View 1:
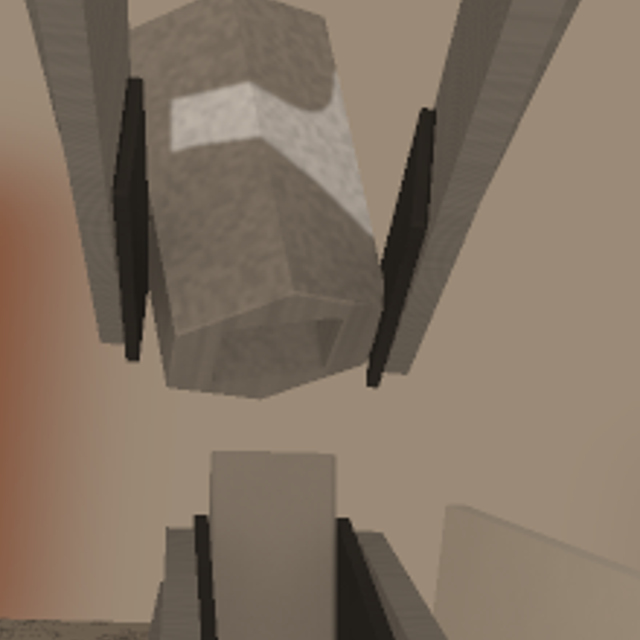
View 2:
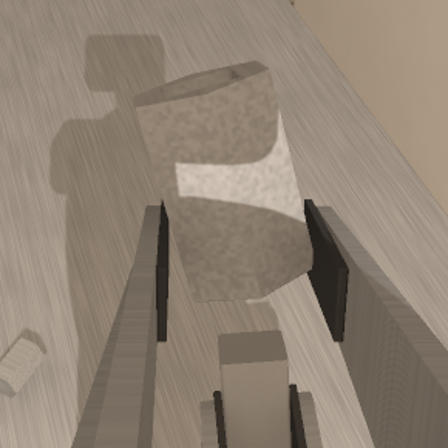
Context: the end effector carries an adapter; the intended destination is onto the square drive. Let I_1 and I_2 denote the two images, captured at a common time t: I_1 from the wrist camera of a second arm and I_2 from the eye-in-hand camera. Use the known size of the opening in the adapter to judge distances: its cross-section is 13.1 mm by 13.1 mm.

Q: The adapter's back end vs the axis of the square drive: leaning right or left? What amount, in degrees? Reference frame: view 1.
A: Left, 11 degrees
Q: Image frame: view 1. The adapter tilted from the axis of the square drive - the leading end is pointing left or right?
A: Right
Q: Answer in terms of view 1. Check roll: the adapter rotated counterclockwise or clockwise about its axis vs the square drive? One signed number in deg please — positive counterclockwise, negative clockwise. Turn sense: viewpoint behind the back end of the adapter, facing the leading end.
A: 5
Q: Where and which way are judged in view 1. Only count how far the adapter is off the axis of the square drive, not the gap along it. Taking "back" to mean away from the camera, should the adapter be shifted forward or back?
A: forward
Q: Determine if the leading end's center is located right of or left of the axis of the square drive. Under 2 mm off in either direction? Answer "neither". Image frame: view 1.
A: neither
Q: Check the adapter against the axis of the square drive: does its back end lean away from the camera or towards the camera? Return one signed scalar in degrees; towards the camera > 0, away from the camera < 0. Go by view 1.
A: 0
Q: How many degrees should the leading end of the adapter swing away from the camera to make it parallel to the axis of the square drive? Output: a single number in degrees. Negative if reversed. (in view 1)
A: 0
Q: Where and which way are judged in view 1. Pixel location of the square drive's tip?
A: (270, 473)
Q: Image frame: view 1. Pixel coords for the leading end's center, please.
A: (275, 351)
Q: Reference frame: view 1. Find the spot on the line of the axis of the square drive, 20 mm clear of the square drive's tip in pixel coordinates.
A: (273, 299)
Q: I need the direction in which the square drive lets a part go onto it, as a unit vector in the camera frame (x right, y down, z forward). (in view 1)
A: [-0.02, 0.97, -0.26]
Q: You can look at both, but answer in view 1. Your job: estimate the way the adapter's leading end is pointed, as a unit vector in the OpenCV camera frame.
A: [0.18, 0.95, -0.25]
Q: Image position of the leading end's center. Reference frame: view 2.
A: (249, 272)
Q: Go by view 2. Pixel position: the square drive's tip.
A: (251, 346)
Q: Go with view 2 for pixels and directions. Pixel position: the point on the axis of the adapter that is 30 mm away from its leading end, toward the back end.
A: (208, 118)
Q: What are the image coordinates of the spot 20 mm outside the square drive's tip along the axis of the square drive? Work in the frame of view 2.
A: (246, 249)
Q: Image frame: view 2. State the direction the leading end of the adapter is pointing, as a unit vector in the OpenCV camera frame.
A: [0.26, 0.90, 0.34]
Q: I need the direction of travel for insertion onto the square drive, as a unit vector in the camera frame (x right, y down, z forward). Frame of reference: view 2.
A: [0.07, 0.94, 0.35]
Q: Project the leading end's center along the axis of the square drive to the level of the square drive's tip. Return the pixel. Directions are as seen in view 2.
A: (253, 342)
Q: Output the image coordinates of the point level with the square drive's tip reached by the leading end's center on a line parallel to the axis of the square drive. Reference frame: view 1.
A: (273, 478)
